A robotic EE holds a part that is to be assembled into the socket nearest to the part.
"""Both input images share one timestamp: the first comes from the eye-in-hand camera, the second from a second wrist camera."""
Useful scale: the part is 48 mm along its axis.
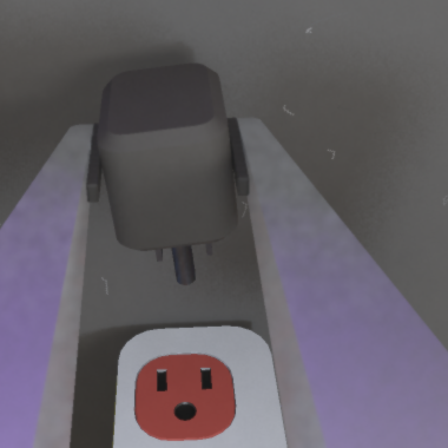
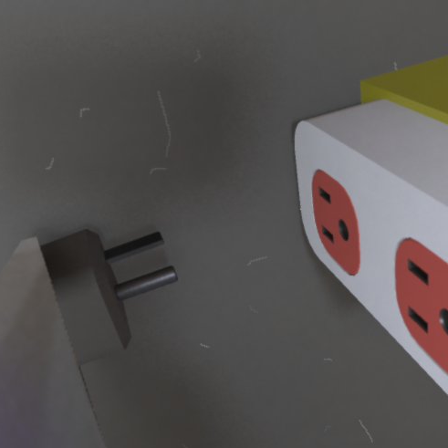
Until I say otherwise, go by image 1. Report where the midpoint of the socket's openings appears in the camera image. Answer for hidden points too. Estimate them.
(184, 393)
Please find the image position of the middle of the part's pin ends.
(185, 264)
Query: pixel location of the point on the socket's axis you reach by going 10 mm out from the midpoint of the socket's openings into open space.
(183, 367)
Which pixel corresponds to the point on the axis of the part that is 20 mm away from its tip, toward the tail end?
(175, 198)
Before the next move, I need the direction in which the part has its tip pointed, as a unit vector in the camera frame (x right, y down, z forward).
[0.12, 0.88, 0.45]
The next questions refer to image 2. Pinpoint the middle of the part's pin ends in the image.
(171, 263)
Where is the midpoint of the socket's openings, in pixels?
(333, 221)
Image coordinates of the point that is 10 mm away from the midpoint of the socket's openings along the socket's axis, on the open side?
(298, 231)
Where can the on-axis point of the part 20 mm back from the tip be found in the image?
(106, 286)
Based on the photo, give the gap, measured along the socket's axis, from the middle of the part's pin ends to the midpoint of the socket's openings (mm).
47
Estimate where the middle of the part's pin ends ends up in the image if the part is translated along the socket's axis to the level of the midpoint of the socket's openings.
(335, 219)
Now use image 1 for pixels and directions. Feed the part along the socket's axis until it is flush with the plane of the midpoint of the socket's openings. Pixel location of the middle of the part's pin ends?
(189, 396)
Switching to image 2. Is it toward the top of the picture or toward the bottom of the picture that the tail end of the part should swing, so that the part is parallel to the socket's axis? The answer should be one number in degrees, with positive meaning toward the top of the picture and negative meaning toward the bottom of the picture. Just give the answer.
4
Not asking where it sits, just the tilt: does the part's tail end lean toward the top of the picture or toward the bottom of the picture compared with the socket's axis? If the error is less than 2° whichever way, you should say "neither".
down
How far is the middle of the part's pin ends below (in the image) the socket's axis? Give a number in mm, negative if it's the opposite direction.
-1
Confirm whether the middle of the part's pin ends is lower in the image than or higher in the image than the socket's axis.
higher
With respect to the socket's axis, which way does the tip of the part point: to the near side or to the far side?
near side
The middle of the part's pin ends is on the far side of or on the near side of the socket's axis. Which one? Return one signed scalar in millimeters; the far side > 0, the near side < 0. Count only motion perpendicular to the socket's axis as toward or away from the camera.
-1
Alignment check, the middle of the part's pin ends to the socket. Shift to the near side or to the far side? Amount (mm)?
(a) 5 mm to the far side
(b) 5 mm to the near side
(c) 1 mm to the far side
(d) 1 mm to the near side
c
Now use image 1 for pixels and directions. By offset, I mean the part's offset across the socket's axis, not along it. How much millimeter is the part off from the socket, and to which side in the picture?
1 mm to the right
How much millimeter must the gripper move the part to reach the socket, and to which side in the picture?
1 mm to the left
